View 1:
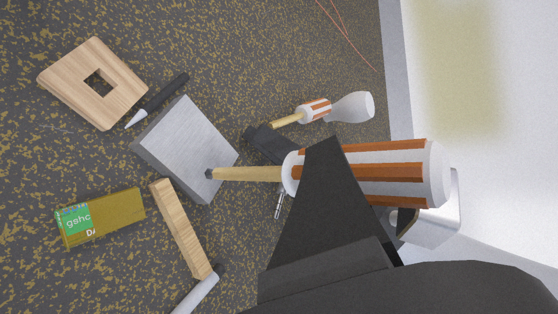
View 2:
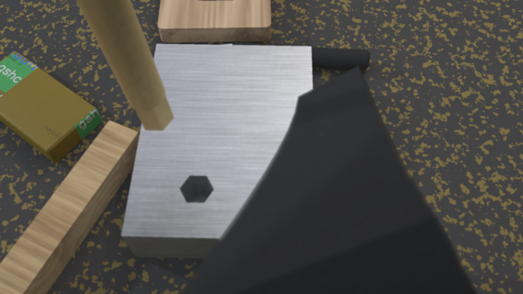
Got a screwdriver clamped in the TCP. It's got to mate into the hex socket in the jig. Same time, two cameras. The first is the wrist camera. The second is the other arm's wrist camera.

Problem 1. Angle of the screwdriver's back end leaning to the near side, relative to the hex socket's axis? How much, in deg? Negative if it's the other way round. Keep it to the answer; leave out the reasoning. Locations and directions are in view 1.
2.3
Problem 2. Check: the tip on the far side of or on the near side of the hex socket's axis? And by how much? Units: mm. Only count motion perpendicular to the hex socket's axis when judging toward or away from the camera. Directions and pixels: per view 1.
near side, 11.4 mm
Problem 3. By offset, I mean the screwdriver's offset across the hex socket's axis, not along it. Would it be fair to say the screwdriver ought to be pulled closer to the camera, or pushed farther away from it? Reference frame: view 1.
pushed
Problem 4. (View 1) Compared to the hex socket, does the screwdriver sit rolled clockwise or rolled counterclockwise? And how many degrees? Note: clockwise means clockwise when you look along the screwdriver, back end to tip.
clockwise, 1.7°
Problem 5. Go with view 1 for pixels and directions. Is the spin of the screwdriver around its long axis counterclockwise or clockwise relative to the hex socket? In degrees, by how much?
clockwise, 1.7°
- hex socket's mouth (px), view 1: (209, 173)
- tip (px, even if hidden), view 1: (216, 173)
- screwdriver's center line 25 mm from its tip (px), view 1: (239, 173)
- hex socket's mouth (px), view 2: (196, 188)
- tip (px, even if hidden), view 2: (157, 118)
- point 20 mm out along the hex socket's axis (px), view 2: (187, 153)
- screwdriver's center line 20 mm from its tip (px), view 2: (134, 67)
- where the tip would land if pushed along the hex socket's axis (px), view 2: (172, 163)
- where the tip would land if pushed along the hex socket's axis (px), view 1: (197, 175)
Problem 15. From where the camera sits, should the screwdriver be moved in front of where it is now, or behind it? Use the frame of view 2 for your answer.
in front
